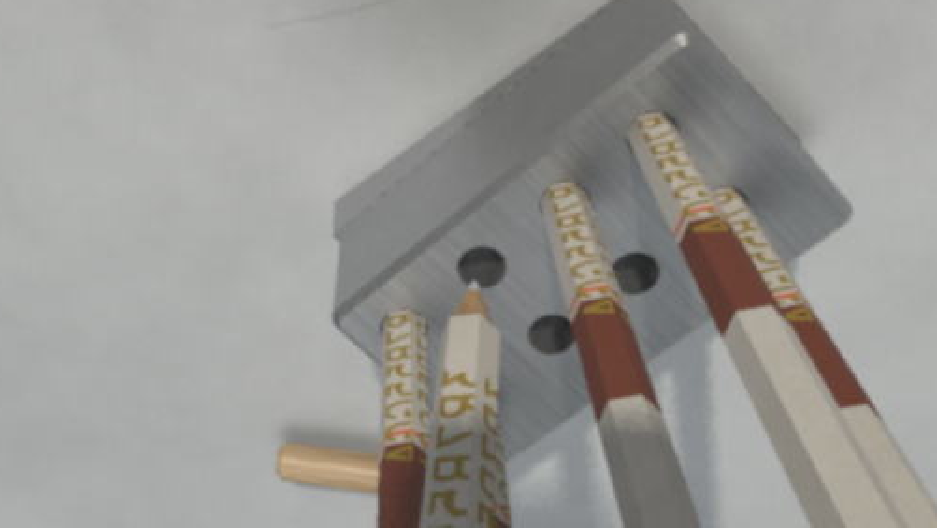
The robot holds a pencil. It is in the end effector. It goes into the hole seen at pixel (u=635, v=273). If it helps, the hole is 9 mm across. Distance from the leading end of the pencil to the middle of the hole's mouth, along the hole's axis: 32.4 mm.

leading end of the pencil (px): (474, 283)
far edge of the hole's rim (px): (639, 293)
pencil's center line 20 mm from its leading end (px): (467, 378)
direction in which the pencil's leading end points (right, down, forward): [0.16, -0.43, 0.89]
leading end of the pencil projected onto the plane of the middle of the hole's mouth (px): (462, 181)

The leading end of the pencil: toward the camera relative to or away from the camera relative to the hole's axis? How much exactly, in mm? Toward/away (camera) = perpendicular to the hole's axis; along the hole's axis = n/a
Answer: 26 mm toward

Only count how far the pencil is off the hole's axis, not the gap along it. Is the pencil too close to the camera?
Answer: Yes.

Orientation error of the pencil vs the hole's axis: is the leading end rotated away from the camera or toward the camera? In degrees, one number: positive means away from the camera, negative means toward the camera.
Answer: -3

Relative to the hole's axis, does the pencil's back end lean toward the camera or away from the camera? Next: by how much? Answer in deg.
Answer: 3° away

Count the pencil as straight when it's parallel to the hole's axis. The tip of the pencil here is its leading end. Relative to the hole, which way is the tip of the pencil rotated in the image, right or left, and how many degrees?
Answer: Right, 7 degrees

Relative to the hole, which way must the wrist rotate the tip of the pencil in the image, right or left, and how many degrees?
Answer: Left, 7 degrees
